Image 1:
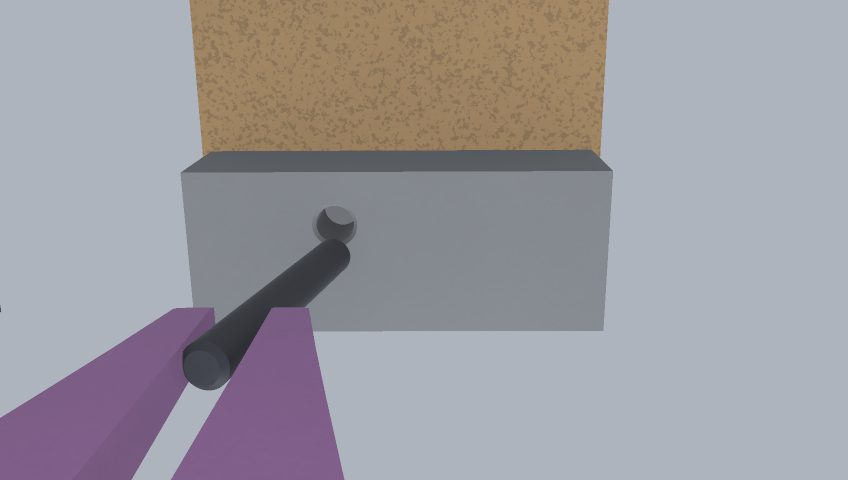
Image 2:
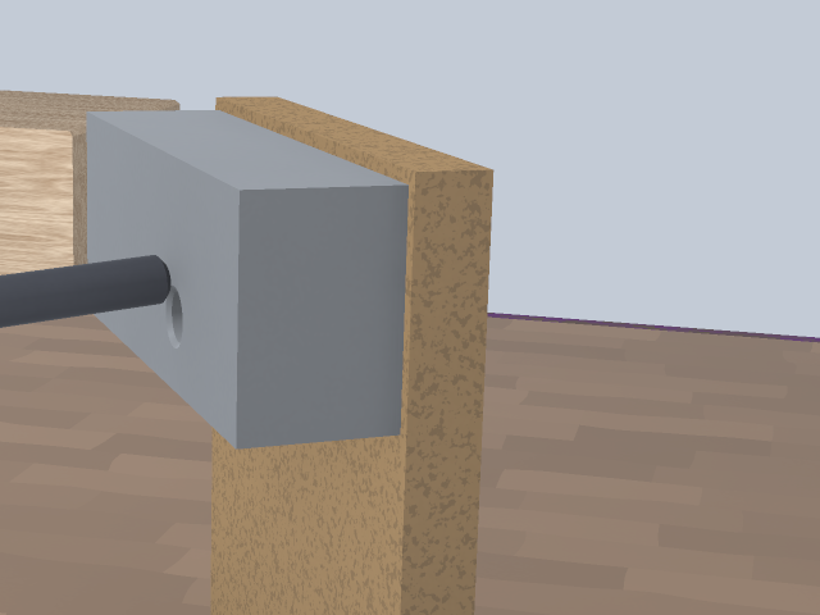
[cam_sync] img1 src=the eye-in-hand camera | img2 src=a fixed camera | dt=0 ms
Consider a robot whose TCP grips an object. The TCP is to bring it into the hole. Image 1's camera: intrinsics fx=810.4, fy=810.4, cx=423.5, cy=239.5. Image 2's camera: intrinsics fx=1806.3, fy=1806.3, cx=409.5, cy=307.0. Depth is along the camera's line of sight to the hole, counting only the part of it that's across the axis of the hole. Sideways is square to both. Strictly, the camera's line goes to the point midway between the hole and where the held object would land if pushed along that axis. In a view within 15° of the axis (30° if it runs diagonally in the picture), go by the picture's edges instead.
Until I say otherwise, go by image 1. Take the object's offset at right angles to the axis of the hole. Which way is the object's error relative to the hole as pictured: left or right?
Right
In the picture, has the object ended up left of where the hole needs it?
No
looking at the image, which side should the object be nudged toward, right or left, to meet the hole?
left
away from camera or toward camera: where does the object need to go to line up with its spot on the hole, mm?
toward camera, 4.7 mm
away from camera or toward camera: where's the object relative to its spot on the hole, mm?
away from camera, 4.7 mm
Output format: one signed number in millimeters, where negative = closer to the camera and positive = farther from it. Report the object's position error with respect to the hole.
4.7
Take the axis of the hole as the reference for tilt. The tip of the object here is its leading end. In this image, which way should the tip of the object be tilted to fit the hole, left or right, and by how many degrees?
Left, 10 degrees
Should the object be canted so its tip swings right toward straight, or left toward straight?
Left
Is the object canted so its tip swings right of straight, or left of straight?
Right
